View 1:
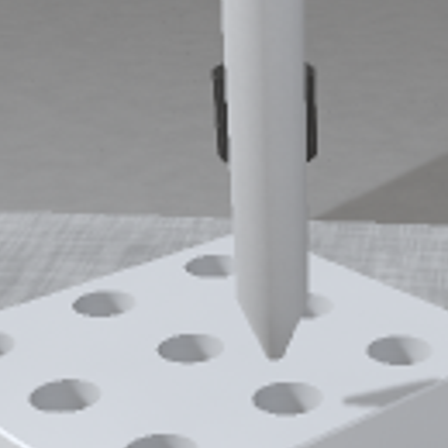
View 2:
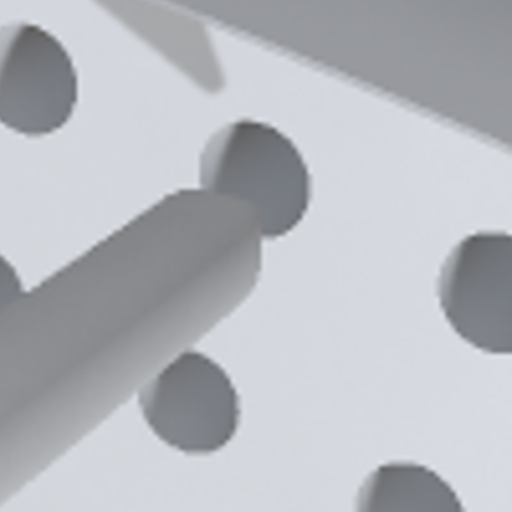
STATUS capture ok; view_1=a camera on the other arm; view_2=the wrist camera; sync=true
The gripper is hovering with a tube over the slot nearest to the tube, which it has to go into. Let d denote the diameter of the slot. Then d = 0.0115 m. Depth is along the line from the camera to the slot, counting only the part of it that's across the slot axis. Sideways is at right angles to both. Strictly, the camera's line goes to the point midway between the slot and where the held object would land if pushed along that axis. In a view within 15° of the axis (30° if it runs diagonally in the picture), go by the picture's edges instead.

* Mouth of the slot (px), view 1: (288, 398)
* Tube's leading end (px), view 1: (274, 355)
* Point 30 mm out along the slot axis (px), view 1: (279, 216)
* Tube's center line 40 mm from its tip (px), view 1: (266, 93)
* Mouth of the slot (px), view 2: (253, 180)
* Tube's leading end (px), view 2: (247, 215)
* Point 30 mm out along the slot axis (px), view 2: (103, 298)
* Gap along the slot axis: 8.8 mm
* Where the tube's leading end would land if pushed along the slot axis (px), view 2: (285, 184)
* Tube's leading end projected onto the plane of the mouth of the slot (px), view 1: (277, 406)
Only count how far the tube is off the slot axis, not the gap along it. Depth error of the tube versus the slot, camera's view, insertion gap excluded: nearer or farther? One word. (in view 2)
nearer
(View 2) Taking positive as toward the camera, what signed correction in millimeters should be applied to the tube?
-2.5 mm
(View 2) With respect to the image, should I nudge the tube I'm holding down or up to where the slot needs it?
up
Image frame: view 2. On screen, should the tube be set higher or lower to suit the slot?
higher
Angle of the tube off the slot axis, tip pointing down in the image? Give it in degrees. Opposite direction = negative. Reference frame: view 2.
+1
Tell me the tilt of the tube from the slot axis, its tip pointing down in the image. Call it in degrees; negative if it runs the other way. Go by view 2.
+1
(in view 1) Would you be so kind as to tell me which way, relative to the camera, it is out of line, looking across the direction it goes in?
Toward the camera
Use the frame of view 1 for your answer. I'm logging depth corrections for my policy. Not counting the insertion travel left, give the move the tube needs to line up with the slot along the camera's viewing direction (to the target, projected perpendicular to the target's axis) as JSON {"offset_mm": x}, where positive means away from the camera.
{"offset_mm": 2.7}
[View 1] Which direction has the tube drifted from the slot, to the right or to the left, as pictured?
It has drifted to the left.
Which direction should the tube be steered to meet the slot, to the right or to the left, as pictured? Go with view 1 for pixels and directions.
It should be steered to the right.
